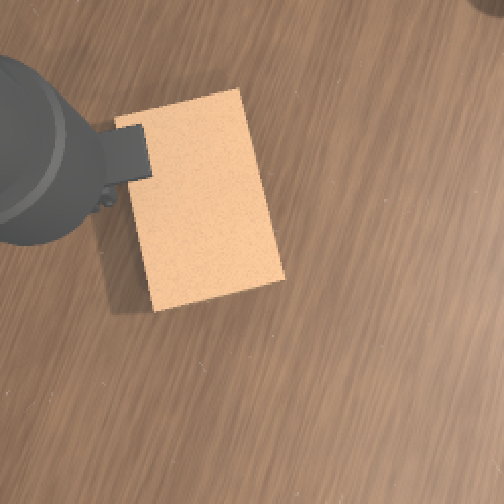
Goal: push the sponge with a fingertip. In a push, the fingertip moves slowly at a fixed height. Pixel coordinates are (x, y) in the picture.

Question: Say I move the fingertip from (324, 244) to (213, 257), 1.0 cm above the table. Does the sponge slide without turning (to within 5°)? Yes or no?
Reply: No
